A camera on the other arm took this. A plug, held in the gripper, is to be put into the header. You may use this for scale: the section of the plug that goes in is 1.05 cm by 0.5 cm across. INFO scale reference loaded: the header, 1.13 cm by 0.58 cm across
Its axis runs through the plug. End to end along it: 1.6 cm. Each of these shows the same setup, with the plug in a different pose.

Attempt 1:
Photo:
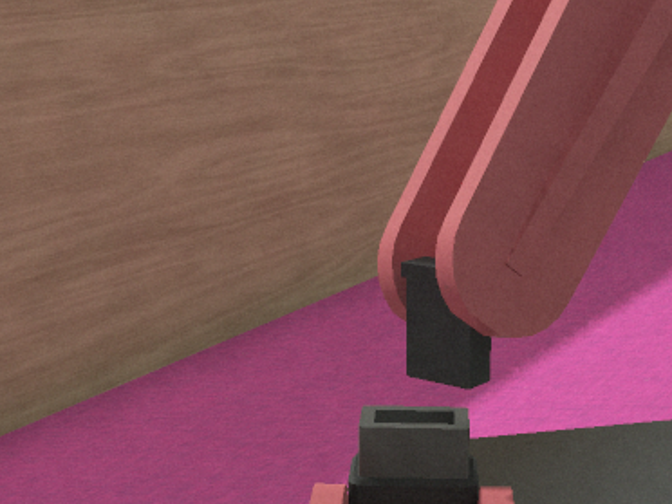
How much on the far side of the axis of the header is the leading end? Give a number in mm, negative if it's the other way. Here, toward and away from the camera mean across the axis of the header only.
-2.0
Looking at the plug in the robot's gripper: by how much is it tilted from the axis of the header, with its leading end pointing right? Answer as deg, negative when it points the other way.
1

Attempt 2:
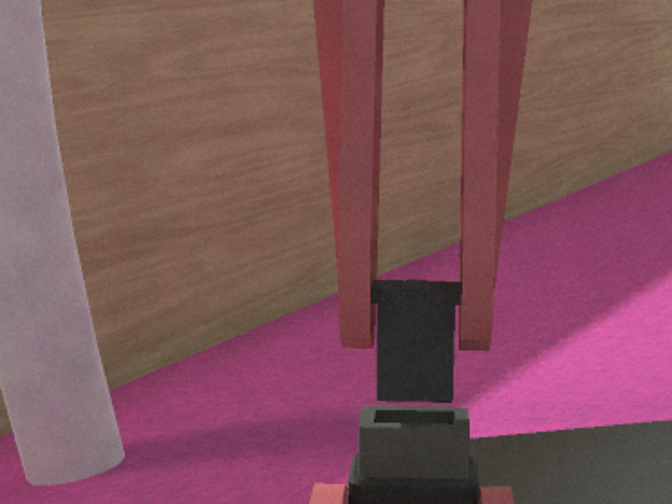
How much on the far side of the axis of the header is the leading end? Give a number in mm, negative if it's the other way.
0.0
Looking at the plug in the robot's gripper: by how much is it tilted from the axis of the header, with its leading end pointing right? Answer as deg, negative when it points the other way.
0

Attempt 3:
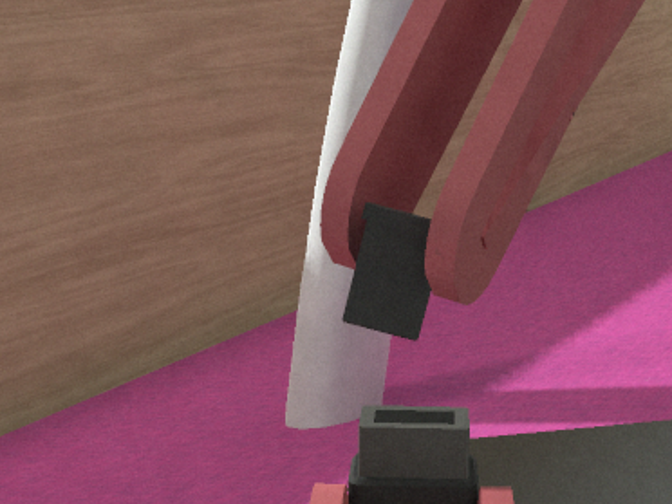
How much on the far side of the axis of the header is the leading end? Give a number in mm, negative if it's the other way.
-1.0
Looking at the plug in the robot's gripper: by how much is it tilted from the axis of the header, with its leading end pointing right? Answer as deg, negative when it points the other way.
-14

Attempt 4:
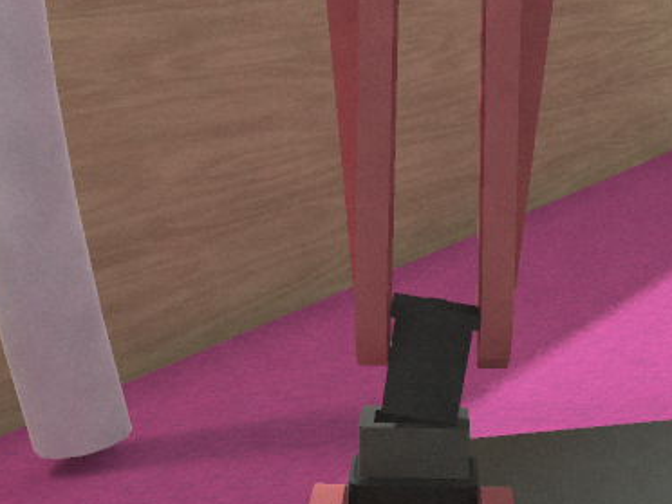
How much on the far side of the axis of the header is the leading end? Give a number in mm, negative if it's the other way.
-1.6
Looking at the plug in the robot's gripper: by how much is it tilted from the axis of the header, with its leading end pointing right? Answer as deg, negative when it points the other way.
-8

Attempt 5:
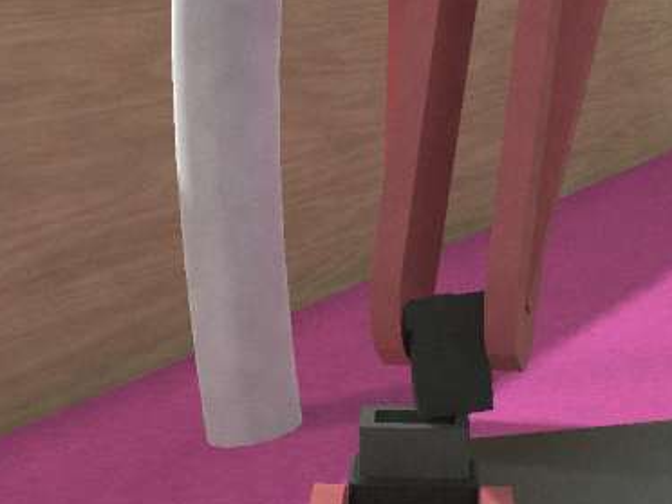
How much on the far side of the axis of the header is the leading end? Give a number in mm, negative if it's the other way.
1.1
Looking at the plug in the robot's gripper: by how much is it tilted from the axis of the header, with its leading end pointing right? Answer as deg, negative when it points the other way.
5

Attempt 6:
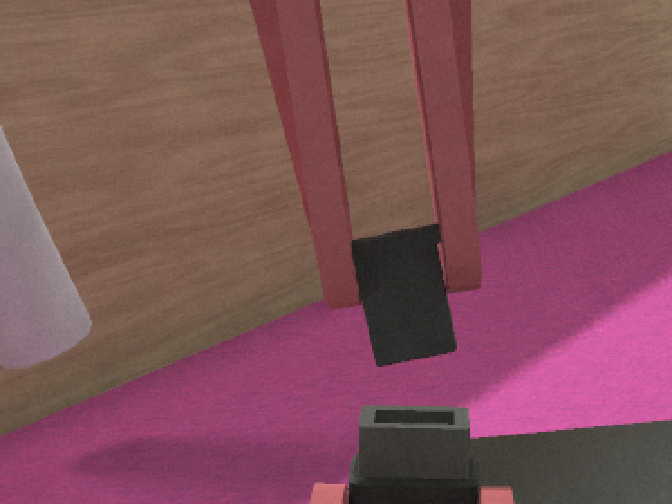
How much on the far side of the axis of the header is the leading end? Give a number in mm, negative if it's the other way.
-10.2
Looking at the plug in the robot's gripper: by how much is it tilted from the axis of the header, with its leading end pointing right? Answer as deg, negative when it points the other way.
13

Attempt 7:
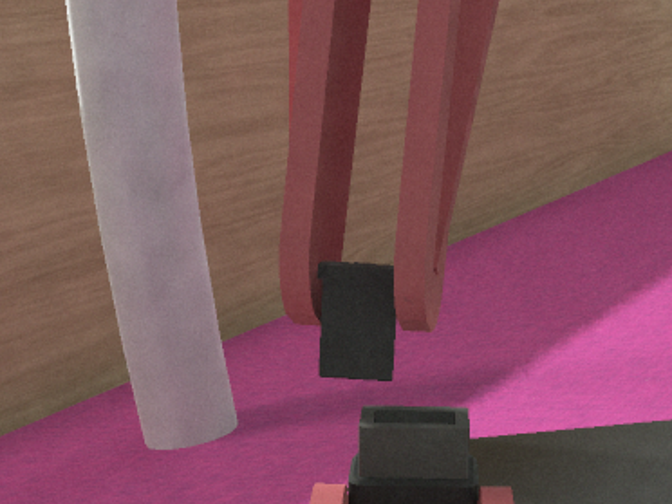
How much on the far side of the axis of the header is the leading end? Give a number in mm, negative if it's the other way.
6.0
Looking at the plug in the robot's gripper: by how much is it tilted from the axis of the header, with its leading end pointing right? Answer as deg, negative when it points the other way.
-3

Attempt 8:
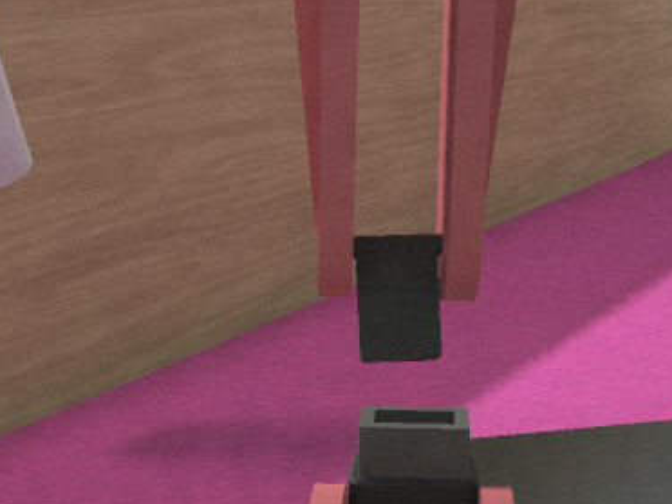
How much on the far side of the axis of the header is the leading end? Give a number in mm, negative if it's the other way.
-8.7
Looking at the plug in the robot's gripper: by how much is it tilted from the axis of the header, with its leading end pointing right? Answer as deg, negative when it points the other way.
3
